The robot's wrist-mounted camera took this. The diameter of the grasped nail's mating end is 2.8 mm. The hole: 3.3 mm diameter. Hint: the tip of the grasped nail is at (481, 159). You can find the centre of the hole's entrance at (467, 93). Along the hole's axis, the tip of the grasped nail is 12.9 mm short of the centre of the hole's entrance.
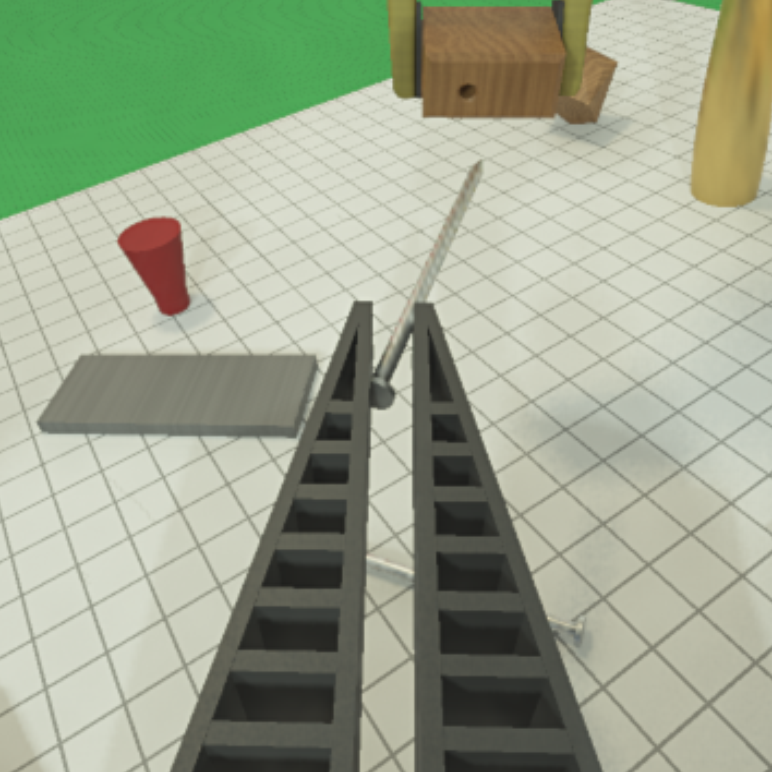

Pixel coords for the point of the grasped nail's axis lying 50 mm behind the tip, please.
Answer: (400, 337)
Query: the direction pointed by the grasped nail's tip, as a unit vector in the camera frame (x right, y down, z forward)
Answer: [0.34, -0.65, 0.68]
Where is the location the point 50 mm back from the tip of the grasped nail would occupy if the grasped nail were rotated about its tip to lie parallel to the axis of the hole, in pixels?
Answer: (506, 350)
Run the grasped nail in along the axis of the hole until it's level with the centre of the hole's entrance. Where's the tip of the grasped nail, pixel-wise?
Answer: (477, 124)
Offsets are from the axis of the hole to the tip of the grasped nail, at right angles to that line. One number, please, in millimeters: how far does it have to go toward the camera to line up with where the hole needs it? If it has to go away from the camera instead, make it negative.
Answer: +7.7 mm
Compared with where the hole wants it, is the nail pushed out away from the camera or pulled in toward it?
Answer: Pushed out
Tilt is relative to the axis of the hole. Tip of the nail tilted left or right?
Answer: Right
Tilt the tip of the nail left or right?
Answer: Left
